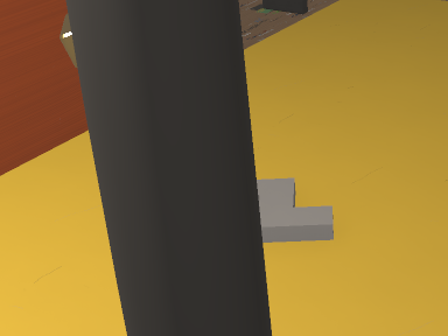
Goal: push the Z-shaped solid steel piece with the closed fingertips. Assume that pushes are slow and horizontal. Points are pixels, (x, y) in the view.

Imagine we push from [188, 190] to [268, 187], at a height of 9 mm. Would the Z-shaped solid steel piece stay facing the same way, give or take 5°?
No.
